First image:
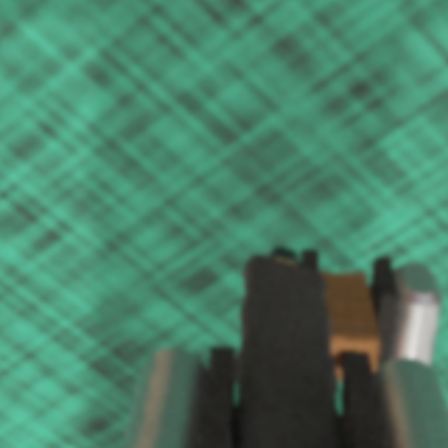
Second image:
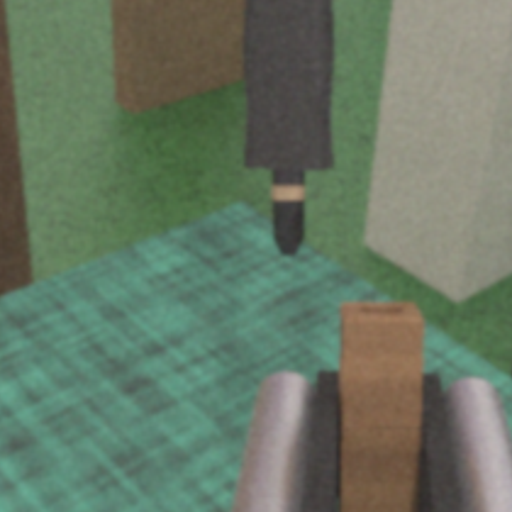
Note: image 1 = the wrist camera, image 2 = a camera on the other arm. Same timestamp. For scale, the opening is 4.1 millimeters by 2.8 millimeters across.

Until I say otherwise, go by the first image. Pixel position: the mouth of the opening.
(349, 360)
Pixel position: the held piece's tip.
(284, 250)
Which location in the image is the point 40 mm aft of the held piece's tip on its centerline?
(287, 395)
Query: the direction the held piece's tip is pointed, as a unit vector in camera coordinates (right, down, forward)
[0.10, -0.29, 0.95]
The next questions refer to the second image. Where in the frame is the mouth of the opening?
(380, 309)
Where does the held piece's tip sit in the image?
(288, 255)
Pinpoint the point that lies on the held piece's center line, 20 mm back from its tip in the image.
(288, 71)
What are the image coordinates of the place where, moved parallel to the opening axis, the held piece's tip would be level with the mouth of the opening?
(288, 273)
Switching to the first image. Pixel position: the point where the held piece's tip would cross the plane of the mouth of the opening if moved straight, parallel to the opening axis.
(283, 245)
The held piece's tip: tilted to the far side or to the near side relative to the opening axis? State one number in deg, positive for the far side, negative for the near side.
0
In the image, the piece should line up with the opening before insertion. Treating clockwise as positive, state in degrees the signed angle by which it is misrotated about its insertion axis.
+16°
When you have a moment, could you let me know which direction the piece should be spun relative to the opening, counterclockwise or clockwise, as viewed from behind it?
Counterclockwise
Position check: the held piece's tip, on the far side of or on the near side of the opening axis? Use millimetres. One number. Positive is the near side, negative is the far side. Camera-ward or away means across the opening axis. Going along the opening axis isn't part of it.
16.5
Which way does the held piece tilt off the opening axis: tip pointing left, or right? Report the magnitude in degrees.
0 degrees
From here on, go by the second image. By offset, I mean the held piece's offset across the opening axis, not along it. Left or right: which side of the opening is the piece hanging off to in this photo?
left
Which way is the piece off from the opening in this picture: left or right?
left
